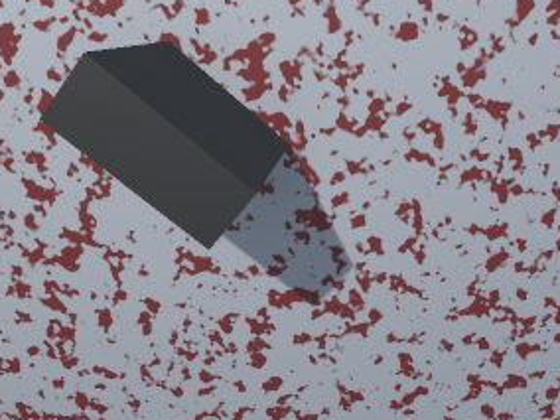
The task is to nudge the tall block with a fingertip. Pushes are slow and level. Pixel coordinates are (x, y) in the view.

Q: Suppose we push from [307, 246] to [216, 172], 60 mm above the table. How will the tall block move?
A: It slides along with almost no turn.
